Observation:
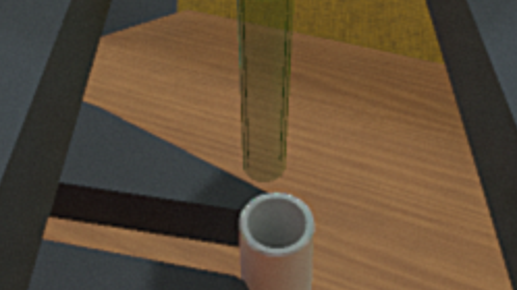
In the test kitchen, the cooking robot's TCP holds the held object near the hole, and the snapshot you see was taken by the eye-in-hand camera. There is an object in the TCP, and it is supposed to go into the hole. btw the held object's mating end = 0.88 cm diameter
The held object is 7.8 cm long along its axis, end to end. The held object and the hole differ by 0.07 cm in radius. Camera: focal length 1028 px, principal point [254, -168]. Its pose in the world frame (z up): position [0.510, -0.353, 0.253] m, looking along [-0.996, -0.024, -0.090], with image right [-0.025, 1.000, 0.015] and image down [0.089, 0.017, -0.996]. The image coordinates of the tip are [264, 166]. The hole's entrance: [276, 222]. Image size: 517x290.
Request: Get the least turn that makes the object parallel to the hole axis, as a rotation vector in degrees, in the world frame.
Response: [0, 6, 0]

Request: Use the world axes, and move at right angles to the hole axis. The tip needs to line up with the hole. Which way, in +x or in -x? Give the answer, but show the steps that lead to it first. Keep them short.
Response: Move right ≈ 2.2 mm, along [-0.01, 1.00, 0.01]
Move away from the camera ≈ -1.7 mm, along [-0.89, -0.01, 0.46]
x: 2.2 × -0.01 + -1.7 × -0.89 = 1.5 mm
Answer: +x

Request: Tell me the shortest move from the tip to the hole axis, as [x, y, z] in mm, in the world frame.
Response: [1.5, 2.2, -0.8]

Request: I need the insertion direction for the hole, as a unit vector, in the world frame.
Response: [-0.46, 0.01, -0.89]

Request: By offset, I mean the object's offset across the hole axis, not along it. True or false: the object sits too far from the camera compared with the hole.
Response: True

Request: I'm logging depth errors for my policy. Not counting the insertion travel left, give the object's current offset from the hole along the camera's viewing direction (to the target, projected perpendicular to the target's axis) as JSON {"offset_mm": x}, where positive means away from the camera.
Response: {"offset_mm": 1.7}

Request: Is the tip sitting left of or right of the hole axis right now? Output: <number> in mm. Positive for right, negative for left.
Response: -2.2

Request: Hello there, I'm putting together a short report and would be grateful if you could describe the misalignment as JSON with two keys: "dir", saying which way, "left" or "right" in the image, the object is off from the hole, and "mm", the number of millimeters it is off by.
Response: {"dir": "left", "mm": 2.2}

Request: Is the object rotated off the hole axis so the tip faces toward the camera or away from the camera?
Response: Toward

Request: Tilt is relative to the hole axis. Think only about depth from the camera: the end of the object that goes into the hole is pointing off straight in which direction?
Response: Toward the camera
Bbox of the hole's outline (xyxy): [247, 197, 306, 248]
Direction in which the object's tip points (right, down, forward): [0.00, 0.89, 0.45]
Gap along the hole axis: 12.2 mm
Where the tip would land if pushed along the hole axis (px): [264, 213]
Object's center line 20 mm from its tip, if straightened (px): [264, 80]
